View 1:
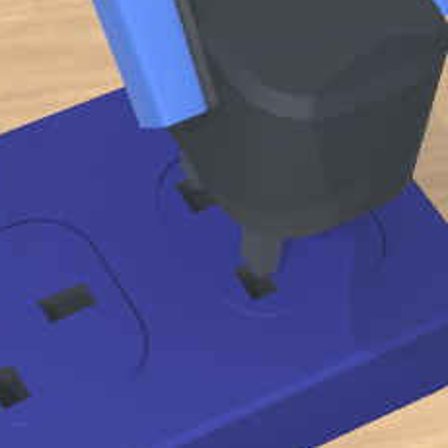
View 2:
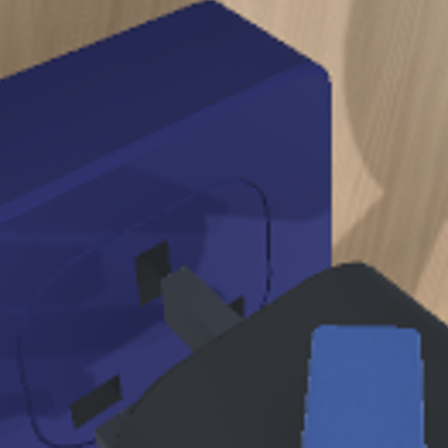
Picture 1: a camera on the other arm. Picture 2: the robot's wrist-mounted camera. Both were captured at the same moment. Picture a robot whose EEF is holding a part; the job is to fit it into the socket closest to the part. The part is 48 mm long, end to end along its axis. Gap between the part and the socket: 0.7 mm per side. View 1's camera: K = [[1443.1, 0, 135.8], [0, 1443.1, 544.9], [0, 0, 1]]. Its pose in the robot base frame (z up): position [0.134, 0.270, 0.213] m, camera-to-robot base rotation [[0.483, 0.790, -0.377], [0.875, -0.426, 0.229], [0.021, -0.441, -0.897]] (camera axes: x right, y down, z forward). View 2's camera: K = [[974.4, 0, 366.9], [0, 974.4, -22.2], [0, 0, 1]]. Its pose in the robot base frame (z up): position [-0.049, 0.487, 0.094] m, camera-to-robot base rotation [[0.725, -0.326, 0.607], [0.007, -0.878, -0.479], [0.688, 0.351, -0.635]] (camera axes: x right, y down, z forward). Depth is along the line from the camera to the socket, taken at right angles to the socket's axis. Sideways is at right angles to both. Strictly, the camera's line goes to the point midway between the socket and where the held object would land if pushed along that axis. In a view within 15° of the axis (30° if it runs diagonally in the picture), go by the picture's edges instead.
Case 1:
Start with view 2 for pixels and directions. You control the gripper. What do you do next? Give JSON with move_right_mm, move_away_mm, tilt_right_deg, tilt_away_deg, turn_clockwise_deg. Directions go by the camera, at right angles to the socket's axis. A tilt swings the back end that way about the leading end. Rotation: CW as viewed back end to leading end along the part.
{"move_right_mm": 0.0, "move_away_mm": 0.0, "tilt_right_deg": 0, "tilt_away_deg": 0, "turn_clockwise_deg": 0}
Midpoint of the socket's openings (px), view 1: (270, 217)
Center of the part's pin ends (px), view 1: (273, 200)
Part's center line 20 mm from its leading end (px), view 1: (285, 122)
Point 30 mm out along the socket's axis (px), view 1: (289, 100)
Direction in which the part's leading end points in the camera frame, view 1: [-0.02, 0.44, 0.90]
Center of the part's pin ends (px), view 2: (177, 331)
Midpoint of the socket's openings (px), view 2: (158, 312)
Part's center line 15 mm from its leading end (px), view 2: (242, 399)
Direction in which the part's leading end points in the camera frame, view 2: [-0.69, -0.35, 0.63]
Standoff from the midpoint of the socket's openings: 4.8 mm
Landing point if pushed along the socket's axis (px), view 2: (158, 312)
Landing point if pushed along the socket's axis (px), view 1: (270, 217)
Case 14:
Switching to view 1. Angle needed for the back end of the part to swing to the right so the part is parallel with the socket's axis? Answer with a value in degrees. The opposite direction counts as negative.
0
